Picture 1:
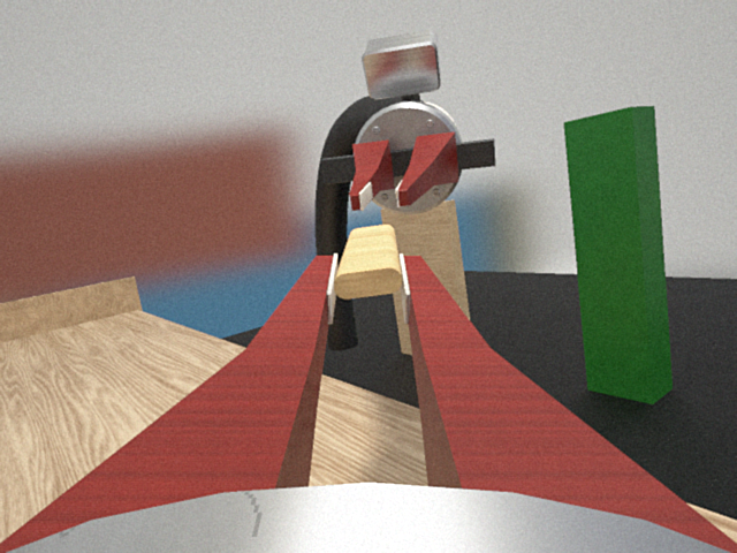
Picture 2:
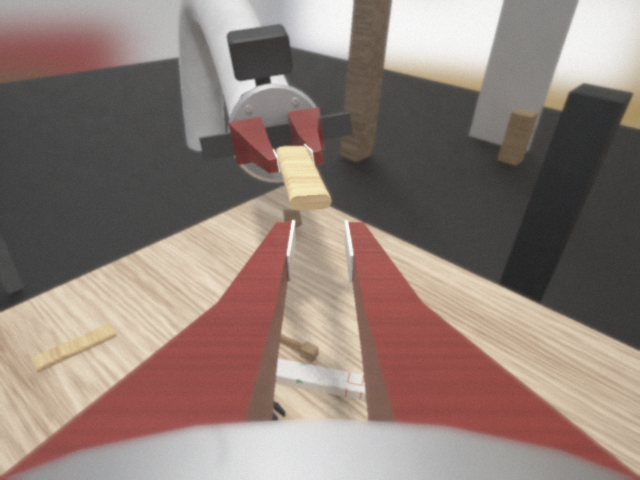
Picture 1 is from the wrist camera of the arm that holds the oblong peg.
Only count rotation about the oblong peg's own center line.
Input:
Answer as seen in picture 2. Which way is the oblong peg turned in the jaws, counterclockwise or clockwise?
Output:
Clockwise
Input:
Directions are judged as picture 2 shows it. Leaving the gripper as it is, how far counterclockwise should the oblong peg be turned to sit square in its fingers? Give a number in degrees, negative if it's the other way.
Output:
8
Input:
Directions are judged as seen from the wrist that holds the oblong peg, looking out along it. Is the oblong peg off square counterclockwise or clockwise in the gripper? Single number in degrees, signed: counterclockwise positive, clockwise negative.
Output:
8
